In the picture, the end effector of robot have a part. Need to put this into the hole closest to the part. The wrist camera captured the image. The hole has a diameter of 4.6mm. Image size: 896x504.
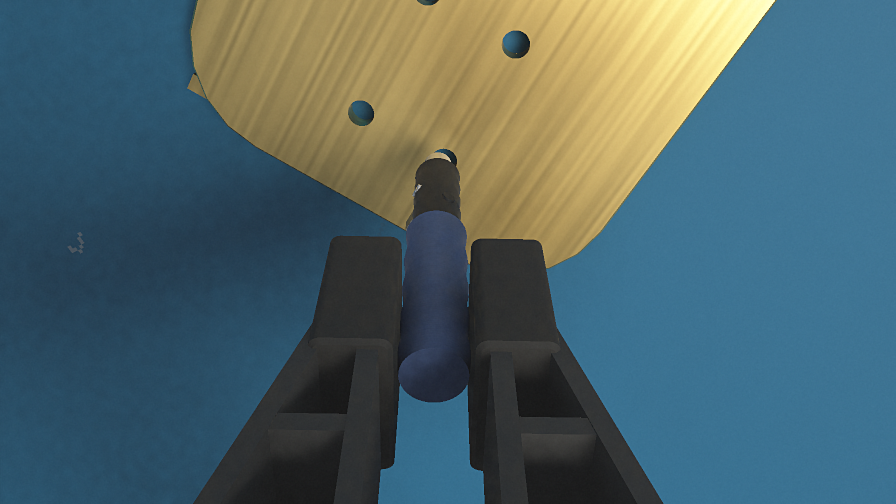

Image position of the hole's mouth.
[444, 161]
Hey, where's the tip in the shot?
[437, 163]
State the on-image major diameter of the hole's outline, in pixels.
26
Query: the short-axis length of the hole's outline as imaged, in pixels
24
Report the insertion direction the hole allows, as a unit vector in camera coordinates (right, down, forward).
[0.11, -0.46, 0.88]
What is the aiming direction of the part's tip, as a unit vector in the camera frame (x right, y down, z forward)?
[0.00, -0.53, 0.85]
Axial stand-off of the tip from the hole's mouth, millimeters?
9.4 mm
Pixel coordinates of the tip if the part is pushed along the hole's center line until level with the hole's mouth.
[444, 143]
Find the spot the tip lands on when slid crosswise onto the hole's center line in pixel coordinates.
[437, 182]
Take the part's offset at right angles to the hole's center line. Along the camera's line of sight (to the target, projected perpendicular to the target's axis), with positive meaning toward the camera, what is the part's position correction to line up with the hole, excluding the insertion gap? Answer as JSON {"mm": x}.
{"mm": -3.1}
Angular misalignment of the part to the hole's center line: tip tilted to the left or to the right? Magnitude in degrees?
7.5° left
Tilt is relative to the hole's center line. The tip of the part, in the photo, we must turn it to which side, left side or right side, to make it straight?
right
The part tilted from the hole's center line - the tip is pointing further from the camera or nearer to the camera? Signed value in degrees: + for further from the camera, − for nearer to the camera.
-2.6
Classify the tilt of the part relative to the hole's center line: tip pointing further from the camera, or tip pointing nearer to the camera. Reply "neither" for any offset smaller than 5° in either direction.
neither
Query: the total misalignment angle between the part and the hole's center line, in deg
8.0
